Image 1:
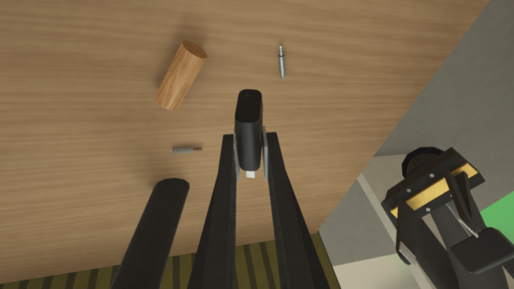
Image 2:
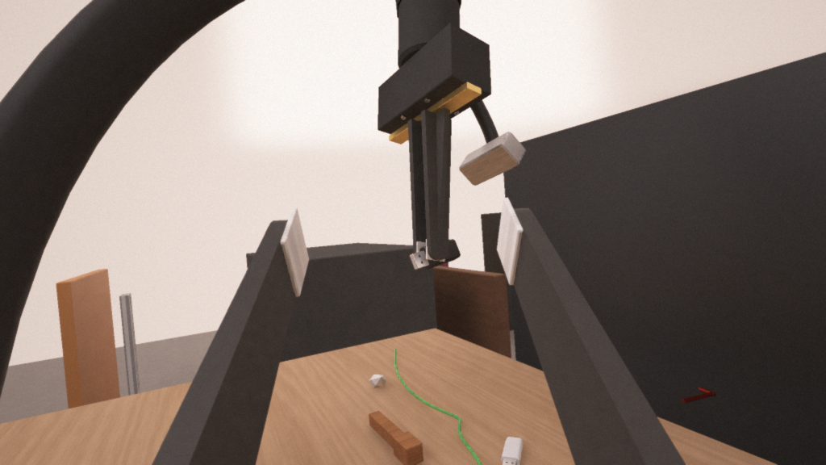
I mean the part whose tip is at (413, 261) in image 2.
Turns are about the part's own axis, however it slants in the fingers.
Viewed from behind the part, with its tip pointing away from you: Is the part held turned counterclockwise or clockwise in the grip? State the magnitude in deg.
clockwise, 8.1°

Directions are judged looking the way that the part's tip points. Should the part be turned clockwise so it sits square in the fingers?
no

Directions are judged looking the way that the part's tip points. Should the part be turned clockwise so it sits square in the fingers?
no

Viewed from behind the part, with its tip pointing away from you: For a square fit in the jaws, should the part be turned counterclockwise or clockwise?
counterclockwise
